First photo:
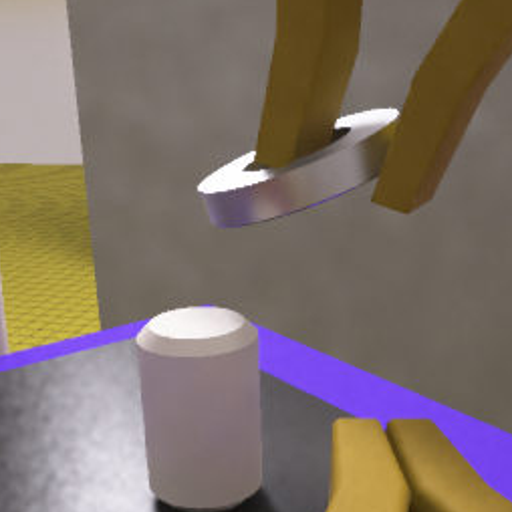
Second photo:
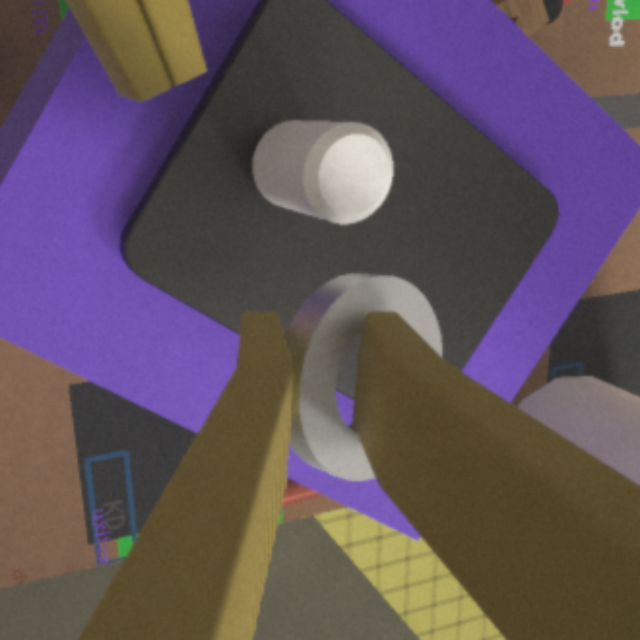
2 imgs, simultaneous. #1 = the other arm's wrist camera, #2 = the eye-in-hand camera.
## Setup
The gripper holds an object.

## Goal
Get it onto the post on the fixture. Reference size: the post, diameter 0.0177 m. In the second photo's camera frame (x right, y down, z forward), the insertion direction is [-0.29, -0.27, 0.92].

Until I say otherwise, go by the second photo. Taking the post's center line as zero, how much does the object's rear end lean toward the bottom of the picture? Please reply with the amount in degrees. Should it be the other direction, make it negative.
-13
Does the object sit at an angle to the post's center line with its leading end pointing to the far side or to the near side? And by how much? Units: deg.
Near side, 14 degrees
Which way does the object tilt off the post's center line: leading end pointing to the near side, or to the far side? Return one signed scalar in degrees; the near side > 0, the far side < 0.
14
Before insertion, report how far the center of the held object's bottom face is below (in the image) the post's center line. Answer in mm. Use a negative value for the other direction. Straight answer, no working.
31
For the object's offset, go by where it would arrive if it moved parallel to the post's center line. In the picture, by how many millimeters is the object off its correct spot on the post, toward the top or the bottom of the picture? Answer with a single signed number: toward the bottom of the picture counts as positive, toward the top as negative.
+31 mm
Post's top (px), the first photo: (196, 322)
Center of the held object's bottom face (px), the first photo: (307, 185)
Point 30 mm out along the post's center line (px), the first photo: (183, 101)
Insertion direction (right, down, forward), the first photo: [0.05, 0.90, 0.43]
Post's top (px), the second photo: (354, 175)
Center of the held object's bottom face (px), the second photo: (349, 372)
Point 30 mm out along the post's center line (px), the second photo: (464, 193)
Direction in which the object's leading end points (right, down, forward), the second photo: [-0.56, -0.13, 0.82]
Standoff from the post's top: 13 mm
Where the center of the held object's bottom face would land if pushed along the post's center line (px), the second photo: (313, 348)
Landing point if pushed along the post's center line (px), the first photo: (308, 266)
